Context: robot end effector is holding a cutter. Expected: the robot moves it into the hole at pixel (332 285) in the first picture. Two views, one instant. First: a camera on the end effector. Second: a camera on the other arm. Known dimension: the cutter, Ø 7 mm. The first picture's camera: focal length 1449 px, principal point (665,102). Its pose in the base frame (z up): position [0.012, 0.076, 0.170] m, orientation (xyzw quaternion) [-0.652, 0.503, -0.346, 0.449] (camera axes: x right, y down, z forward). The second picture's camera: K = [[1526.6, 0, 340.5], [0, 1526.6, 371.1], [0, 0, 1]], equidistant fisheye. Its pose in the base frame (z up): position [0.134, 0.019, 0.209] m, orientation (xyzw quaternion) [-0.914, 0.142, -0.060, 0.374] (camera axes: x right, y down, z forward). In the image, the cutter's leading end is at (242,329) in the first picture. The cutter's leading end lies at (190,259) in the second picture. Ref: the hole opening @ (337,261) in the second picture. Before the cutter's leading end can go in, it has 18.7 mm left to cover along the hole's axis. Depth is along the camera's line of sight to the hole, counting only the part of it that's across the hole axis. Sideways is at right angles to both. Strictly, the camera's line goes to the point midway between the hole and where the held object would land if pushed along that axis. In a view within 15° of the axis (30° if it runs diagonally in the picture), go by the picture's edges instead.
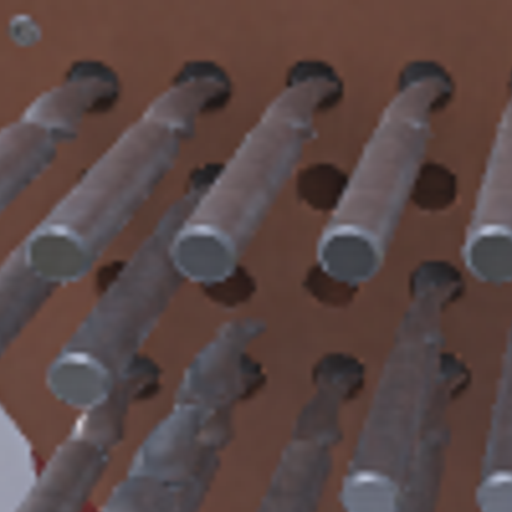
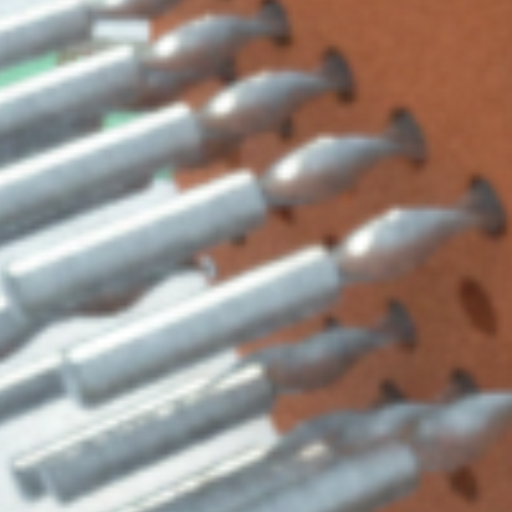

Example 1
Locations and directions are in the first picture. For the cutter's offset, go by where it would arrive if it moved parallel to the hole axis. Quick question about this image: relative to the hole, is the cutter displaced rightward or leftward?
It's displaced leftward.
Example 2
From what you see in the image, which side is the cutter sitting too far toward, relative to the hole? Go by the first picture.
The left
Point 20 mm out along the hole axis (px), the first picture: (299,356)
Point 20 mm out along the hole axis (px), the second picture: (211,314)
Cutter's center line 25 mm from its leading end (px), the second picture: (23,325)
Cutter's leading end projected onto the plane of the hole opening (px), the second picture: (308,212)
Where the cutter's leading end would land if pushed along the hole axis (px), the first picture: (277,264)
